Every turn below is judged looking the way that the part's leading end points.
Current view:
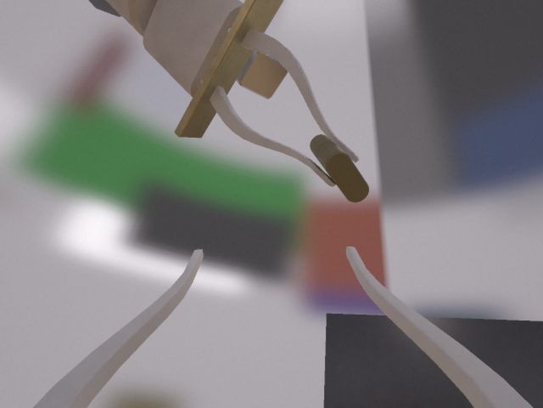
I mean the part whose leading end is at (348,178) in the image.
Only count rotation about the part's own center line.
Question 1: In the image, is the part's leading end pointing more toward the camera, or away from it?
toward
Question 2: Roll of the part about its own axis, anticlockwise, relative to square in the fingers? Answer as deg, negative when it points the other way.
17.1
